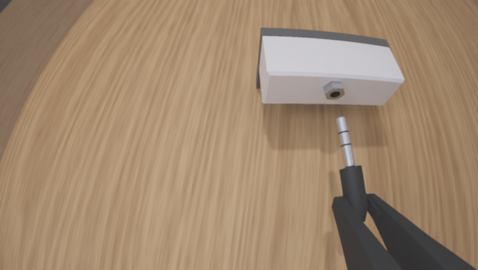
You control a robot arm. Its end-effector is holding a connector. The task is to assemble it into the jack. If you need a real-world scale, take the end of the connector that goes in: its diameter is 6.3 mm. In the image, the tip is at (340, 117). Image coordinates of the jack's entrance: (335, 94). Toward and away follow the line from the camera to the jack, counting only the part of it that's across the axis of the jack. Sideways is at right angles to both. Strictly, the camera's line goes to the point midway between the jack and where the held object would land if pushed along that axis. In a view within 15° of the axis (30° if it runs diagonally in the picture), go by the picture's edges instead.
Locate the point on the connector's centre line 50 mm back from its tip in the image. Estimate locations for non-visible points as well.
(355, 203)
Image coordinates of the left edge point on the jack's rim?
(329, 95)
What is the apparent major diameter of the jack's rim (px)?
11 px
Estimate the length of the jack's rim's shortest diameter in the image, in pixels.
6 px
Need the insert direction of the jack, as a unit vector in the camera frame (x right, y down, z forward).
[-0.02, -0.90, 0.43]
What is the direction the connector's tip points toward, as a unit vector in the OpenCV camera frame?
[-0.09, -0.95, 0.29]
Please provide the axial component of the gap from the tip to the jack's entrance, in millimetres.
16.7 mm
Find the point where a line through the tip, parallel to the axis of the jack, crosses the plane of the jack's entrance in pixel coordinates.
(334, 94)
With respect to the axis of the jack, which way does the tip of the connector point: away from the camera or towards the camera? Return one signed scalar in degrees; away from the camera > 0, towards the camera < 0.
-9
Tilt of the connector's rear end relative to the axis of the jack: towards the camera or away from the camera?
Away
